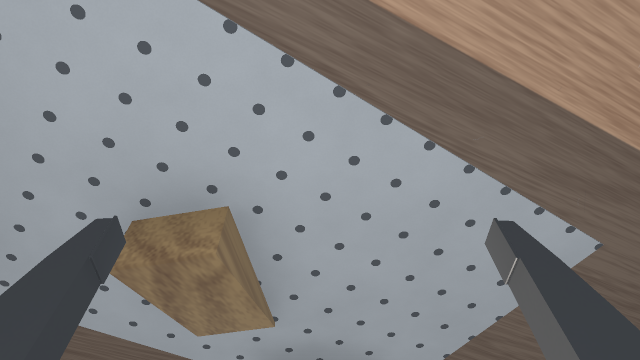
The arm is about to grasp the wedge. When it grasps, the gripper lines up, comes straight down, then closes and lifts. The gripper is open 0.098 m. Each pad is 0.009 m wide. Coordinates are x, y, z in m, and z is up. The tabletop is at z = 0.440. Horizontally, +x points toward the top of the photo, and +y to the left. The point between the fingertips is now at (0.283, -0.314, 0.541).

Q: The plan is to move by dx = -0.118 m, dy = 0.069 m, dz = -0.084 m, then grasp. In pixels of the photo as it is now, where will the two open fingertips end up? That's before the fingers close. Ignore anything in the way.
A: (116, 283) and (279, 283)

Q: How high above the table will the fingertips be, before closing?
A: 0.017 m

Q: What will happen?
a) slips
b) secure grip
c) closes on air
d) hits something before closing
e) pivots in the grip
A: b

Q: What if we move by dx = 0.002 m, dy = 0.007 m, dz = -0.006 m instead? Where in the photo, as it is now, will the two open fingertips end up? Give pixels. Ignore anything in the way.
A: (100, 209) and (456, 211)

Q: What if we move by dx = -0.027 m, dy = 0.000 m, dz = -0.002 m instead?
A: (149, 290) and (466, 290)

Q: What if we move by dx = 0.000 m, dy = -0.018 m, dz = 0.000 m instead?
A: (191, 228) and (555, 229)
